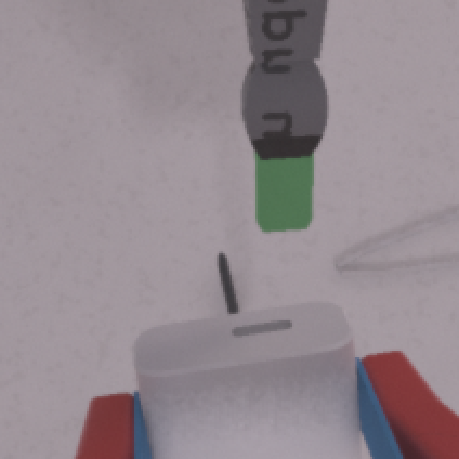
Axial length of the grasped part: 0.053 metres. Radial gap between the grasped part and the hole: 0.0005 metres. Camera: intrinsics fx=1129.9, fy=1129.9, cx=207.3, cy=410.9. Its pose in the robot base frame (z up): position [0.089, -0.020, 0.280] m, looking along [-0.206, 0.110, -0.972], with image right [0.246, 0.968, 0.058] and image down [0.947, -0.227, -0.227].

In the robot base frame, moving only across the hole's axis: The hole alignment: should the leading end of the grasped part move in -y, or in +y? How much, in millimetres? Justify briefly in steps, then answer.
Move right ≈ -5.3 mm, along [0.15, 0.98, 0.15]
Move away from the camera ≈ -3.2 mm, along [-0.69, 0.21, -0.69]
y: -5.3 × 0.98 + -3.2 × 0.21 = -5.9 mm
Answer: -y, 5.9 mm
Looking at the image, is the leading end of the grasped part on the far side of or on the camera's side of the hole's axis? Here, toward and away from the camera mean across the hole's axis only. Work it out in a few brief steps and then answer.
Tip at x=284, y=228, hole at x=262, y=328
Gap along the axis ≈ 15.2 mm
Pushed straight in, it lands at x=293, y=314
Its miss has a component of 9.7 px away from the camera
Scale that way ≈ 3.01 px/mm
Offset = 9.7 / 3.01 = 3.2 mm
Answer: far side
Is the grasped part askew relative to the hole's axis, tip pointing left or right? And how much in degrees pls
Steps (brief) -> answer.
Tip at x=284, y=228
30 mm back along its center line: x=283, y=30
If it were straight, that would be at x=264, y=33
The difference has a component of 20.1 px right
At about 7.13 px/mm, that's 20.1 / 7.13 = 2.8 mm
Its rear end leans asin(2.8 / 30) = 5° that way, so its tip points left
Answer: left, 5°
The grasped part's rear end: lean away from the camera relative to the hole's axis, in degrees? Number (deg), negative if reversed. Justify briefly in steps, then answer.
Tip at x=284, y=228
30 mm back along its center line: x=283, y=30
If it were straight, that would be at x=264, y=33
The difference has a component of 1.8 px away from the camera
At about 1.95 px/mm, that's 1.8 / 1.95 = 0.9 mm
Its rear end leans asin(0.9 / 30) = 2° that way, so its tip points towards the camera
Answer: +2
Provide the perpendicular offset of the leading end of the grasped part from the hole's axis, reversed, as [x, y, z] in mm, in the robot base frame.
[1.4, -5.8, 1.4]
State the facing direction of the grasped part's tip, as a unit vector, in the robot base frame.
[0.71, -0.10, -0.70]
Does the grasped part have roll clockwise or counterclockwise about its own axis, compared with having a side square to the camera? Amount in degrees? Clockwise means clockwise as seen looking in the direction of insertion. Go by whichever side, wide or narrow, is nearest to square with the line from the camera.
counterclockwise, 8°
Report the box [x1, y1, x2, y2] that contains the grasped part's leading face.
[261, 225, 307, 232]
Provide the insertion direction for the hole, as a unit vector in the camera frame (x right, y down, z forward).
[0.13, 0.83, 0.55]
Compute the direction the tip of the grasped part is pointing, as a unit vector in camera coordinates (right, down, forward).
[0.04, 0.85, 0.52]
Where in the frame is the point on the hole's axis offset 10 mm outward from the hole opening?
x=255, y=272
